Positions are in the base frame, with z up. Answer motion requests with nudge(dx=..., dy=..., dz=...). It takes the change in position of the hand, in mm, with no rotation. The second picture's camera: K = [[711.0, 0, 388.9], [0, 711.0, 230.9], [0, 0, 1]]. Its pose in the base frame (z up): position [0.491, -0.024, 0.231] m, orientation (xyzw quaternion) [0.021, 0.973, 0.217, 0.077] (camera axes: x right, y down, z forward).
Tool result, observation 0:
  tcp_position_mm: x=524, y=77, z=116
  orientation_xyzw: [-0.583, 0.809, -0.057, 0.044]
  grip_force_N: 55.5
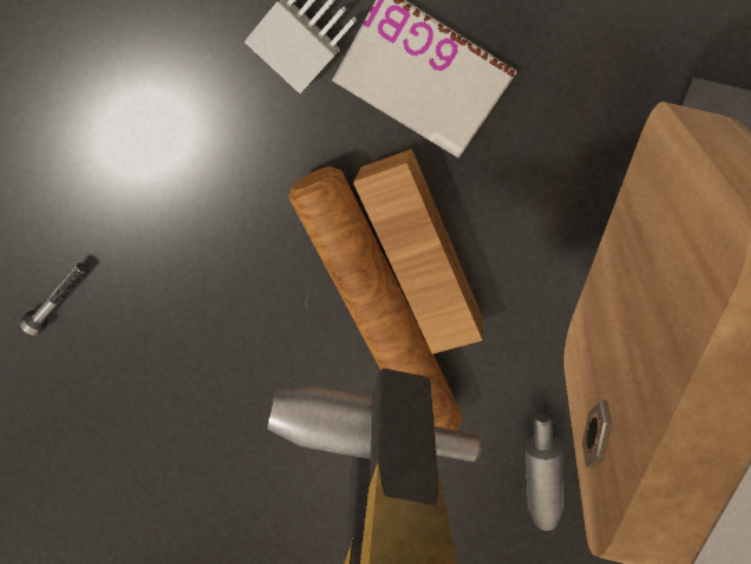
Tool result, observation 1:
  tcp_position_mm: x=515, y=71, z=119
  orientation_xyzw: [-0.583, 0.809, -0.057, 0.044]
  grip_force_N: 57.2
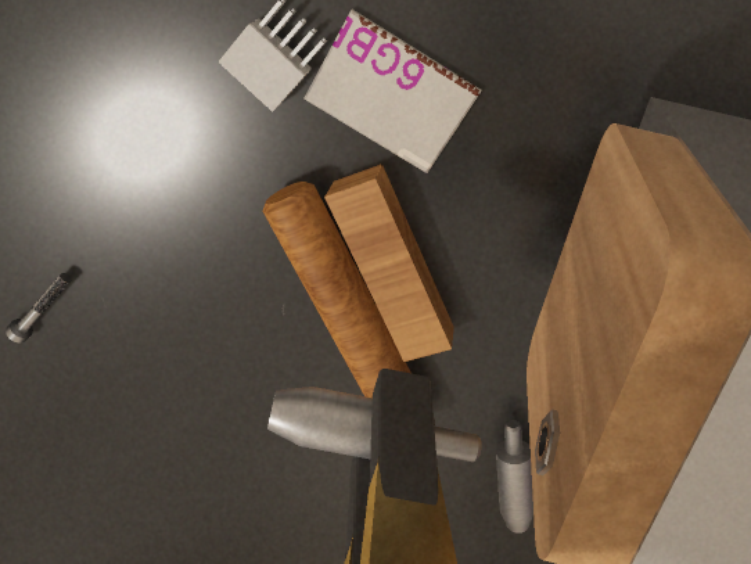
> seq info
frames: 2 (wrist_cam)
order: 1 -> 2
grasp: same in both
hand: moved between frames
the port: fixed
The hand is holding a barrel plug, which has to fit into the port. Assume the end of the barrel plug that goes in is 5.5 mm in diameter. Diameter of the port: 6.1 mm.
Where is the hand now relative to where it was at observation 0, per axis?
x=-9, y=-6, z=3
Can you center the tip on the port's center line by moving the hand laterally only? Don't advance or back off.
nudge(dx=-1, dy=-5, dz=-1)
